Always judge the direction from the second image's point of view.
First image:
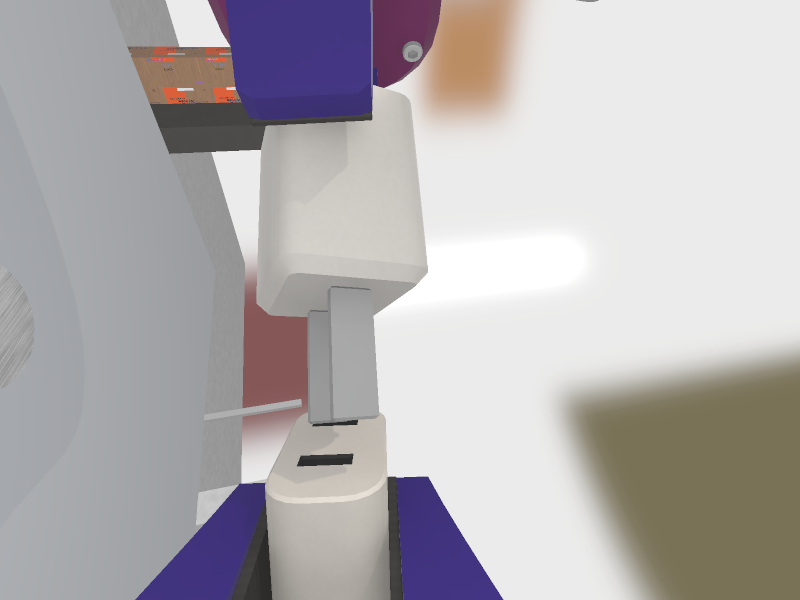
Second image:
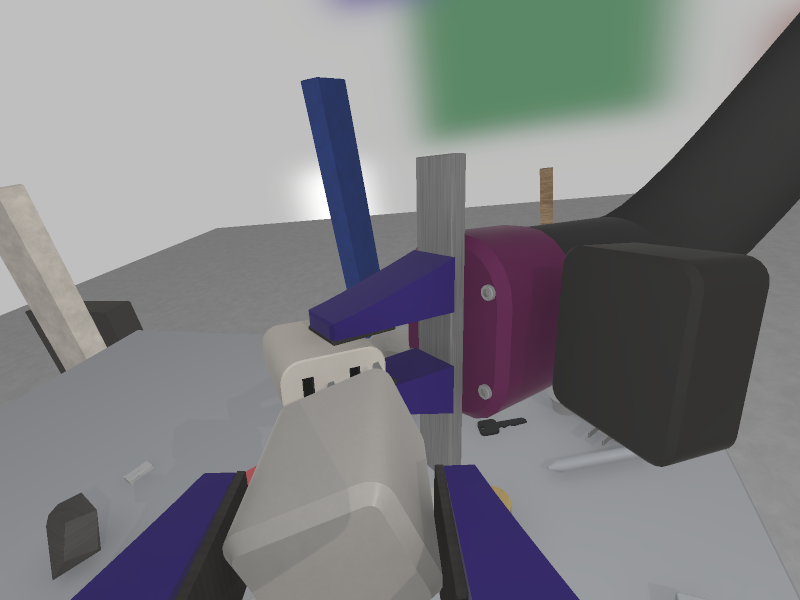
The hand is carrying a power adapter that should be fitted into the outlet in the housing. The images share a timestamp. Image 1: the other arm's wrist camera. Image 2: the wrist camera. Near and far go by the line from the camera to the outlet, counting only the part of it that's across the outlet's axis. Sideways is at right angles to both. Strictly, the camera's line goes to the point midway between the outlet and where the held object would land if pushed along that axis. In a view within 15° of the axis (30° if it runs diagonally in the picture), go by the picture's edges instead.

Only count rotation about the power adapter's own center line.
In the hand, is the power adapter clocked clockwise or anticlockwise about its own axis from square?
anticlockwise
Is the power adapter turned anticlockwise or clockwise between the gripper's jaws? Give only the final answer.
anticlockwise
